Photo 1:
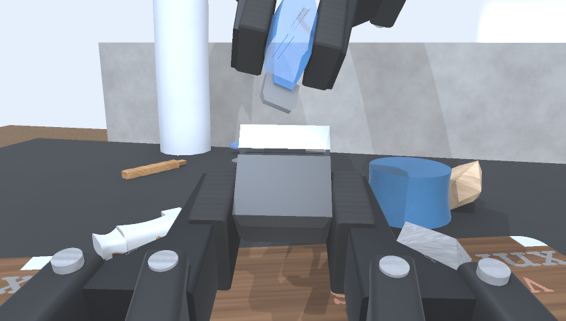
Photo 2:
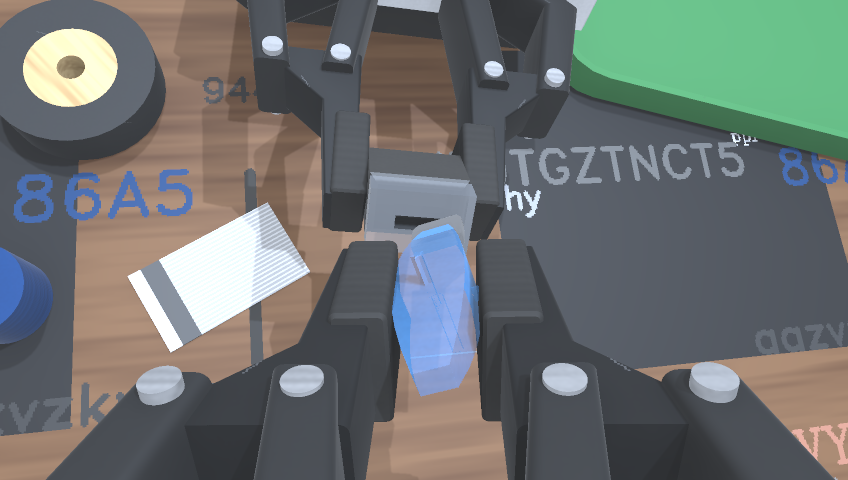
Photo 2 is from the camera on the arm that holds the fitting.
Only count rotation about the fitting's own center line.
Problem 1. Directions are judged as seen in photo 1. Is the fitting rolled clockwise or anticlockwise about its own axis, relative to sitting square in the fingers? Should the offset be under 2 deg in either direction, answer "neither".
clockwise

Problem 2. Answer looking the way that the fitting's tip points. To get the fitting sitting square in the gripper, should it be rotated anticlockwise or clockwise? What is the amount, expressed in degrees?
clockwise, 17.0 deg

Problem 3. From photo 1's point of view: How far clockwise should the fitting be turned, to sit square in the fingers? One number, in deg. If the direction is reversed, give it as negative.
-17.0

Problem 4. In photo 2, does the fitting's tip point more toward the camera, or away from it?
away

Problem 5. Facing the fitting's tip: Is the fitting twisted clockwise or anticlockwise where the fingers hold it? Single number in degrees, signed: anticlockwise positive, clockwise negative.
-17.0
